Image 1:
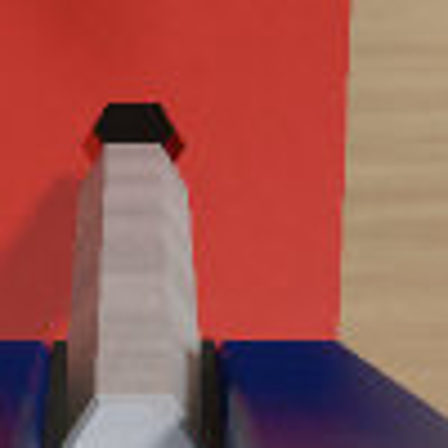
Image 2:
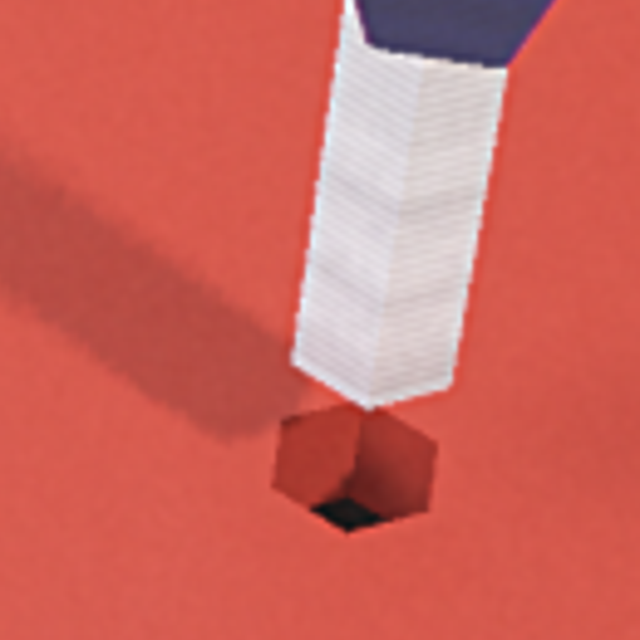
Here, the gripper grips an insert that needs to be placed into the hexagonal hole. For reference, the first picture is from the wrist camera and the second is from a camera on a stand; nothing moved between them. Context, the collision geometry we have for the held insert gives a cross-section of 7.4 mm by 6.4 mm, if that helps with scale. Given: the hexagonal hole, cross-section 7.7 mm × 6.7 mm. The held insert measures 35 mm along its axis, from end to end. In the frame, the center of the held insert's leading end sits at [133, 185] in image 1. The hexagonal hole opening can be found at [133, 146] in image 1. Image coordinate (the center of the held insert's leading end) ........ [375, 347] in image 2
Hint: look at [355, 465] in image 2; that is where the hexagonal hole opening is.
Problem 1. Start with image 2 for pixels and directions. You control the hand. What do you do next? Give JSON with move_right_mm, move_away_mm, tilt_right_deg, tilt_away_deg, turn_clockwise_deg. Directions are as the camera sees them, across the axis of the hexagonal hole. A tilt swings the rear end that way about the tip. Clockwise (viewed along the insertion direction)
{"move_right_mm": 0.0, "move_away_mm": 0.0, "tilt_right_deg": 0, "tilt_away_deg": 0, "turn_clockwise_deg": 0}
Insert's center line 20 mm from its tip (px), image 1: [133, 318]
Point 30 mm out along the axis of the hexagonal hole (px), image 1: [133, 338]
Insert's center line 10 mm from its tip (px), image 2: [401, 182]
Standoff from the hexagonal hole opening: 7.5 mm
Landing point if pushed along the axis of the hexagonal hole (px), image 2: [355, 465]
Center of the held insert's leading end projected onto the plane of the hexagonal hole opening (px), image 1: [133, 146]
